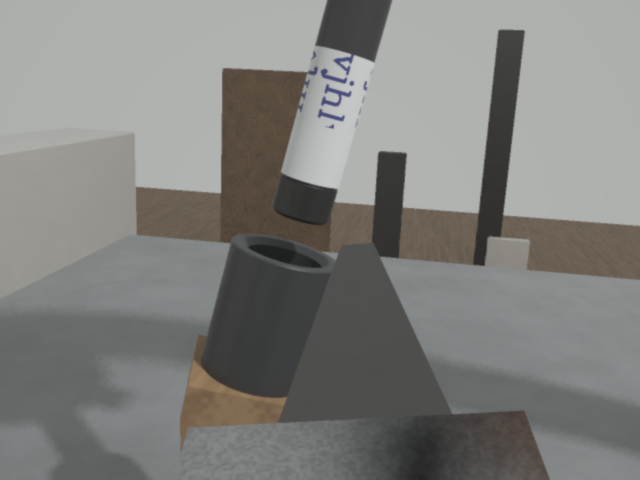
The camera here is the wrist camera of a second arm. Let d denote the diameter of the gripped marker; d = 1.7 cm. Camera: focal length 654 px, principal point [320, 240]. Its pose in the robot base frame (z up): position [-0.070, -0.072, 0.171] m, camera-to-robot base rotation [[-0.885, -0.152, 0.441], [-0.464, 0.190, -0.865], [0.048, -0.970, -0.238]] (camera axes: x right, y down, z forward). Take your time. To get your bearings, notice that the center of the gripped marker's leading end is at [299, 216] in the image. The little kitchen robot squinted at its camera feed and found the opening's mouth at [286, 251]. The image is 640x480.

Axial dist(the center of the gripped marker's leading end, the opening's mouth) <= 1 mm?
No
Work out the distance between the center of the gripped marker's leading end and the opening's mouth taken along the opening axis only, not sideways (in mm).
11
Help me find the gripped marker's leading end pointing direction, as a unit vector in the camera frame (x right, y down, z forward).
[-0.27, 0.94, 0.21]
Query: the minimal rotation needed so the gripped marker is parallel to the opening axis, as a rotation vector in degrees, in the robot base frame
[0, 0, 0]
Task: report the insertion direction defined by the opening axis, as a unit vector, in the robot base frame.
[0.19, 0.12, -0.97]
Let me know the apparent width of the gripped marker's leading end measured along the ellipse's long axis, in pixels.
52
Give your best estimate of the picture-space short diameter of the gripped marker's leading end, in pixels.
9
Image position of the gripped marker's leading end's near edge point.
[298, 221]
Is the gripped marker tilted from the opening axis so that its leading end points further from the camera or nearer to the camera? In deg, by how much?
0°
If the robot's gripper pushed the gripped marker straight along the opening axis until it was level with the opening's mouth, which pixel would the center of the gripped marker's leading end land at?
[289, 252]
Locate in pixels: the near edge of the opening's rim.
[283, 260]
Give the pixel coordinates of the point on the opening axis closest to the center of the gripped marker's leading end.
[296, 215]
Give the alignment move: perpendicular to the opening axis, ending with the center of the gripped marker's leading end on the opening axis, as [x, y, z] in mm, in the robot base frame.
[1.0, 0.2, 0.2]
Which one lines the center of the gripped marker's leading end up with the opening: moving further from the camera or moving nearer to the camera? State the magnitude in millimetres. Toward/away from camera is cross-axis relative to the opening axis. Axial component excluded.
0 mm
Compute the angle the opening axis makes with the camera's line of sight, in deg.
76
